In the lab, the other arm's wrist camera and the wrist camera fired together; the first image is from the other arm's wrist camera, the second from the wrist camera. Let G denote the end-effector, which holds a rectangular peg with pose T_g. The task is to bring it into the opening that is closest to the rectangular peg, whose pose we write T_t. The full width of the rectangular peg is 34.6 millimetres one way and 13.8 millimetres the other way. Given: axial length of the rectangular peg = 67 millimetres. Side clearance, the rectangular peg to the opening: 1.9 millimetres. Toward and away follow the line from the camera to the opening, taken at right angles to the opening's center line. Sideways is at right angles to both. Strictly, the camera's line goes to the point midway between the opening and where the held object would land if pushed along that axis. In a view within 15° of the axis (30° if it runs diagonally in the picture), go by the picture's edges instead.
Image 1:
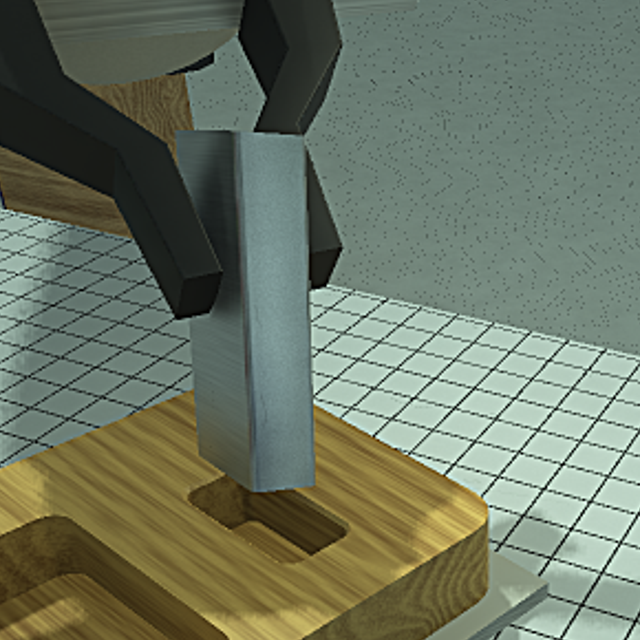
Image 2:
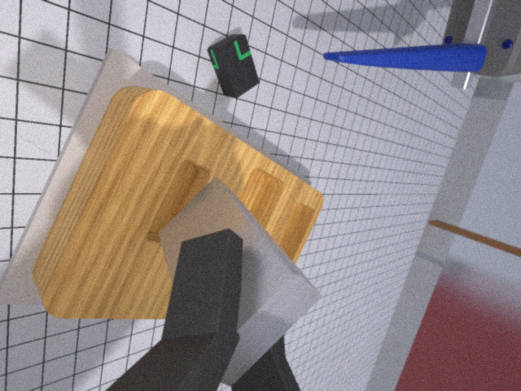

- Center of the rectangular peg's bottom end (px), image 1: (255, 469)
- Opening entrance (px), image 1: (264, 510)
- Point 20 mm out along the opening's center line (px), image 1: (251, 433)
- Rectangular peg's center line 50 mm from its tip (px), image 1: (242, 225)
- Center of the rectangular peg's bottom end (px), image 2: (197, 214)
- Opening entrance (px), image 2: (181, 205)
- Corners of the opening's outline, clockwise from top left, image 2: (184, 159), (213, 173), (179, 247), (146, 240)
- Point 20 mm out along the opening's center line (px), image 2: (206, 221)
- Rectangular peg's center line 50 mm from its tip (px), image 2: (238, 289)
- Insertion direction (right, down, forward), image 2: [-0.67, -0.32, 0.67]
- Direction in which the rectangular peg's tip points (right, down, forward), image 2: [-0.40, -0.41, 0.82]
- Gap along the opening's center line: 11.7 mm
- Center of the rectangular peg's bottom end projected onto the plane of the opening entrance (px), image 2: (183, 205)
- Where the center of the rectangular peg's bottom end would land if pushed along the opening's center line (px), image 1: (262, 513)
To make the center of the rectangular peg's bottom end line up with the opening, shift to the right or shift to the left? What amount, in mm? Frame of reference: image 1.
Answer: Right, 0.5 mm
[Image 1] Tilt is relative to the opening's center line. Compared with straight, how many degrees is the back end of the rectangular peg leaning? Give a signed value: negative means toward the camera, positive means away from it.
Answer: +17.8°
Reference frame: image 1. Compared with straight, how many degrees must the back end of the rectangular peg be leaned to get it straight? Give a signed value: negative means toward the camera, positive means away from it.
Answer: -17.8°
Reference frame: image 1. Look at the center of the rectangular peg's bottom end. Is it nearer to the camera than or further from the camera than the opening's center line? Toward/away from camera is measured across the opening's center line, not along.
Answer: Nearer
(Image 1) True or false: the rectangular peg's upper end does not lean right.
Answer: false
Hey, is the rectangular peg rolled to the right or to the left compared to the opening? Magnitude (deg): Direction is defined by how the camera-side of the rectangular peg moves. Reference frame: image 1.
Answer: Left, 15.0°
